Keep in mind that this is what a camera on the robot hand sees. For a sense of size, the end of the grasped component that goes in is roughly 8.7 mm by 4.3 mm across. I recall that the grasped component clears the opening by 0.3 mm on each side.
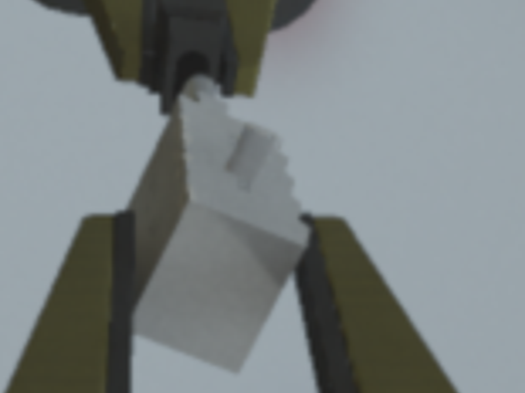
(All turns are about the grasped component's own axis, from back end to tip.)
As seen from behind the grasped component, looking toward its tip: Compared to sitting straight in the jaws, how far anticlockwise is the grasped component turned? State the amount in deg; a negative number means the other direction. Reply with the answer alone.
-23.5

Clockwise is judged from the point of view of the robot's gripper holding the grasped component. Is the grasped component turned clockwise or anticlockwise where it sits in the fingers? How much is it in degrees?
clockwise, 23.5°
